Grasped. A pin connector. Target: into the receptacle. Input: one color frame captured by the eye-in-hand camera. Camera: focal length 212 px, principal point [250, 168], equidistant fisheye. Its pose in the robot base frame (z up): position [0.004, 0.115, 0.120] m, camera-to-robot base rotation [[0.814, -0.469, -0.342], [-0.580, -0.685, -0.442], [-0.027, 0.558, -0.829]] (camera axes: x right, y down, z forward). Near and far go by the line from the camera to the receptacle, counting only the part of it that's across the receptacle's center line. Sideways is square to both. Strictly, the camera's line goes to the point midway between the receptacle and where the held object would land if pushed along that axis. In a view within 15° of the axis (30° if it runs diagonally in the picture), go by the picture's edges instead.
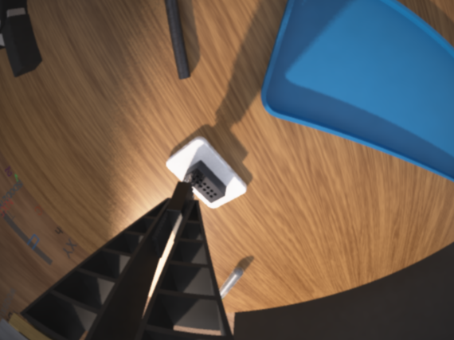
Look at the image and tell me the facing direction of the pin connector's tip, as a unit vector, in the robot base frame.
[0.00, 0.03, -1.00]

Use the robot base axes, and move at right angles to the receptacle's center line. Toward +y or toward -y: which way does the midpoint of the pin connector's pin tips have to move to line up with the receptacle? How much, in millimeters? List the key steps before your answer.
Move to the right ≈ 9.2 mm, along [0.52, -0.86, 0.00]
Move away from the viewer ≈ -1.0 mm, along [-0.86, -0.52, 0.00]
y: 9.2 × -0.86 + -1.0 × -0.52 = -7.4 mm
Answer: -y, 7.4 mm

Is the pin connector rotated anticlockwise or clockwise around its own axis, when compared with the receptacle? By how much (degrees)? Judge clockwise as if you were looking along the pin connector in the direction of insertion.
Clockwise, 39°

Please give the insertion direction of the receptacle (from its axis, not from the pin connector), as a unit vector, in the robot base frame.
[0.00, 0.00, -1.00]

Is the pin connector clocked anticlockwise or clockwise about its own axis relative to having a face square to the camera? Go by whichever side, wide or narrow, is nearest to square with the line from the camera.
Anticlockwise
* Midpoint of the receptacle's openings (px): [204, 186]
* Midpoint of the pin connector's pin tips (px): [189, 186]
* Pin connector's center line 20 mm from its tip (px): [182, 208]
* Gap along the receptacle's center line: 3.4 mm
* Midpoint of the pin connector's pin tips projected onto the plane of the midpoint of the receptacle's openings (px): [191, 183]
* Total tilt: 2°
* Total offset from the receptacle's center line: 9.2 mm
